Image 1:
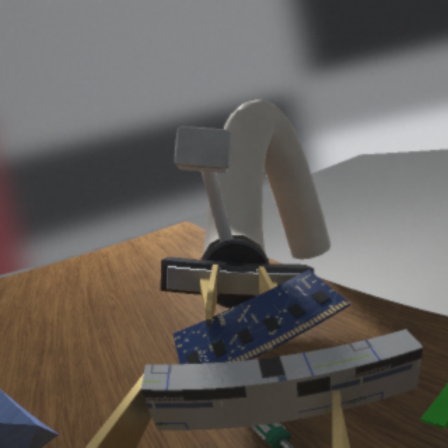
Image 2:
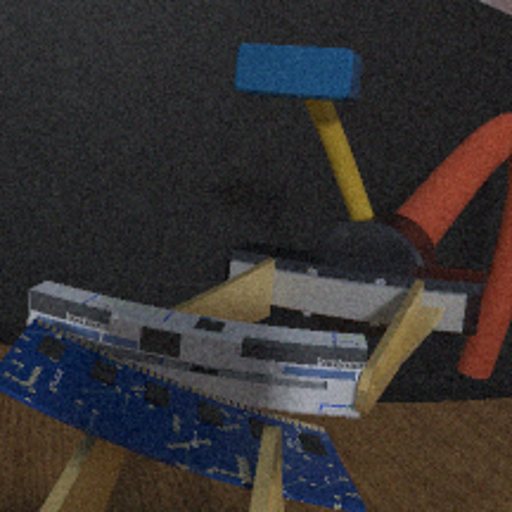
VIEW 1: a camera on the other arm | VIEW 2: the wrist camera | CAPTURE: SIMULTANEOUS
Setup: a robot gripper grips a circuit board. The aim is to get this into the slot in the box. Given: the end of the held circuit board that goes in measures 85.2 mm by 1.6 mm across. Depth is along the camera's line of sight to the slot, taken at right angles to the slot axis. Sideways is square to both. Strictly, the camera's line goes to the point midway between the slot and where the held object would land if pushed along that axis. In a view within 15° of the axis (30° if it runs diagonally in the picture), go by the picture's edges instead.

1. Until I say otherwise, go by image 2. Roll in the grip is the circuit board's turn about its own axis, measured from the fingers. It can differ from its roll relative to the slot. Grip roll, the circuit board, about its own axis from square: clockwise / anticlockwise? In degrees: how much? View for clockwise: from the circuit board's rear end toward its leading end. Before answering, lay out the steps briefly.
Across its leading end, its midline runs from (41, 322) to (316, 427)
Square in the fingers, that would run from (34, 375) to (328, 377)
So it's rolled about 25° clockwise
Answer: Clockwise, 25°
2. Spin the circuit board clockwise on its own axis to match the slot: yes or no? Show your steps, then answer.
Across its leading end, its midline runs from (41, 322) to (316, 427)
Matched to the slot, that would run from (33, 359) to (327, 393)
So it's rolled about 17° clockwise
Answer: No
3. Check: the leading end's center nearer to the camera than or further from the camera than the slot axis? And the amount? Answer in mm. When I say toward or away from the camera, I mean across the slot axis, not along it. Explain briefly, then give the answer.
Image 2: leading end at (180, 384), slot at (181, 365)
Image 1: leading end at (271, 348), slot at (286, 375)
Let g be the gap along the axis, d the offset away from image 2's camera, and s the offset to the right in image 2
s ≈ 2.6 mm
In image 2 it looks 5.0 mm out along the axis: 0.42 g + 0.91 d - 0.01 s = 5.0
In image 1 it looks 13.7 mm out along the axis: 0.7 g - 0.7 d - 0.16 s = 13.7
Solving: g = 17.6 mm, d = -2.6 mm
Answer: Nearer, 2.6 mm
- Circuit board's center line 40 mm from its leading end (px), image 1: (244, 307)
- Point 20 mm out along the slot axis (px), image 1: (277, 347)
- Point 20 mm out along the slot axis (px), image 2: (166, 389)
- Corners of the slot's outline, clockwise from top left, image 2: (49, 328), (326, 380), (324, 389), (48, 338)
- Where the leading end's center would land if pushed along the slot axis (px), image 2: (192, 363)
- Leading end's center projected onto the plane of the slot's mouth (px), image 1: (278, 374)
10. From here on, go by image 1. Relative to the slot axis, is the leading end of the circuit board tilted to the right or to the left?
Right
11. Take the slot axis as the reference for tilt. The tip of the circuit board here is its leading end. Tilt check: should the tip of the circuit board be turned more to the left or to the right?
left
